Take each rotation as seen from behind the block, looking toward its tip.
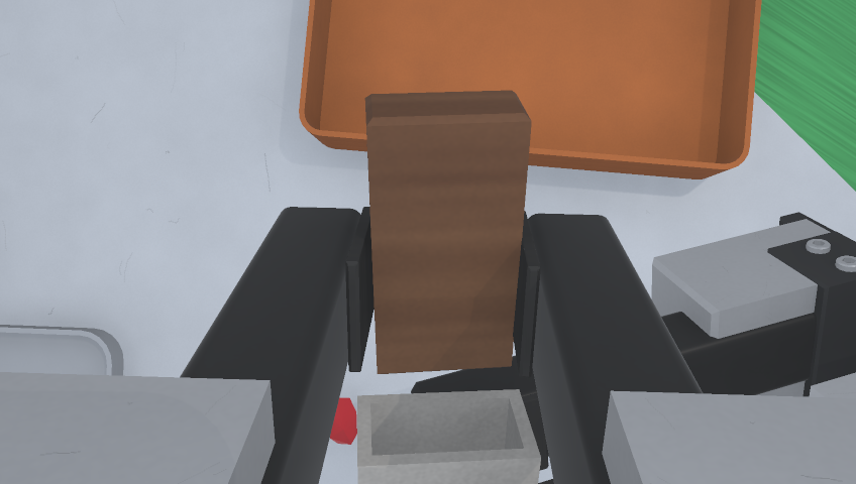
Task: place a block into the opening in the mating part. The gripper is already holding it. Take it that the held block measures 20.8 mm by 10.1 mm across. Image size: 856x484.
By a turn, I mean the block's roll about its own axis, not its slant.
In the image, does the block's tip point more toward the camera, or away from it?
away

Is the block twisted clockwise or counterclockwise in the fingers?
counterclockwise
